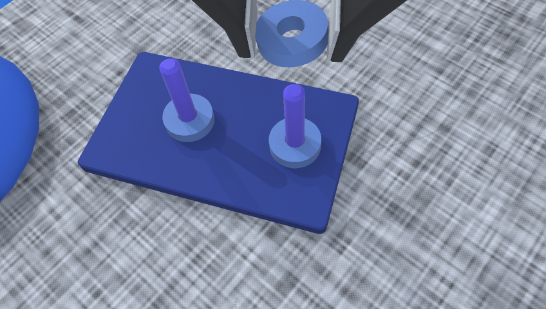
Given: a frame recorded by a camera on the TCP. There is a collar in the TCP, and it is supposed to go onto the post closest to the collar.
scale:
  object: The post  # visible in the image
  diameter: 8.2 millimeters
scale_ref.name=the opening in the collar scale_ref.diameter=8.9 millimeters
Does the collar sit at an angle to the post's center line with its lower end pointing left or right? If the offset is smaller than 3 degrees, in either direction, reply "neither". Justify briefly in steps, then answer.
Lower end at [293, 40]
10 mm back along its center line: [288, 16]
If it were straight, that would be at [292, 16]
The difference has a component of 4.1 px left
At about 3.3 px/mm, that's 4.1 / 3.3 = 1.2 mm
Its back end leans asin(1.2 / 10) = 7° that way, so its lower end points right
Final answer: Right
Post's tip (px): [294, 90]
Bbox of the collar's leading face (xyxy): [258, 14, 329, 68]
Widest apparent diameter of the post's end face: 14 px
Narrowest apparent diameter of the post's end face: 11 px
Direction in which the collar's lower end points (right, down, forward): [0.17, 0.49, 0.85]
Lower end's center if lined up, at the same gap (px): [293, 40]
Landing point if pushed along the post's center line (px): [294, 90]
